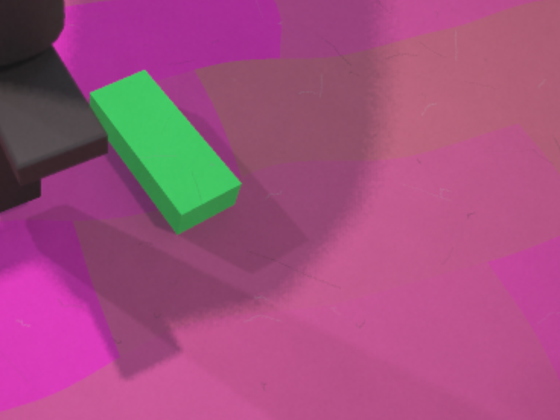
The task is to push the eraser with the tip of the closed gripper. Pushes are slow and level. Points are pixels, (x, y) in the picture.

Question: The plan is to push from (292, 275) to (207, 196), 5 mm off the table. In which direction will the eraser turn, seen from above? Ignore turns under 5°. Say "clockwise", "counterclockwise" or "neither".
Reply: neither
